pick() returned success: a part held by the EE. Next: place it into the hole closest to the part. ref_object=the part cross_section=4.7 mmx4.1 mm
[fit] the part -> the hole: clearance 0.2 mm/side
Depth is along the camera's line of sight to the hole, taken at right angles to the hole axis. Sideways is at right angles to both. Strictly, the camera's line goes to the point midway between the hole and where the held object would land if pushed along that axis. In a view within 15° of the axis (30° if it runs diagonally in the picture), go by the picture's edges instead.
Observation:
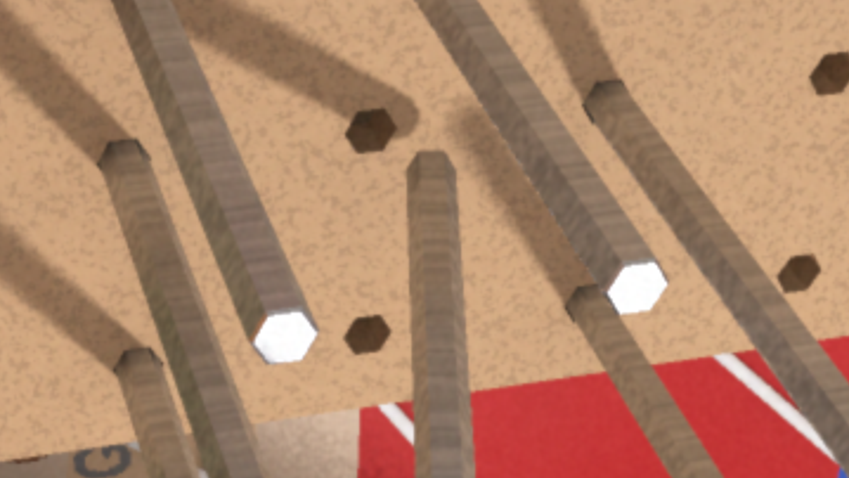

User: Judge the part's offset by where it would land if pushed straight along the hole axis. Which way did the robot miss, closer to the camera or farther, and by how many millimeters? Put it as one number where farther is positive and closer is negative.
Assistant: +3.1 mm

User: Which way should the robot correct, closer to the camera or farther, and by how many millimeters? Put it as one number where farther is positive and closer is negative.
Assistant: -3.1 mm

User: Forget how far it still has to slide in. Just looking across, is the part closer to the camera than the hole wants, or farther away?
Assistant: farther away

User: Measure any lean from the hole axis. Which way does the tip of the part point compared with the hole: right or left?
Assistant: Right

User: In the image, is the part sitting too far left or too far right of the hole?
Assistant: Right

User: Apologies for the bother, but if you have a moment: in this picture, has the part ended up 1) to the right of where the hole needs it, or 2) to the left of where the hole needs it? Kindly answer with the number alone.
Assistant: 1

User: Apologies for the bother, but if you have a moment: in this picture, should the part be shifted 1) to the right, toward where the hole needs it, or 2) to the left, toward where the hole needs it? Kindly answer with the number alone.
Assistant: 2
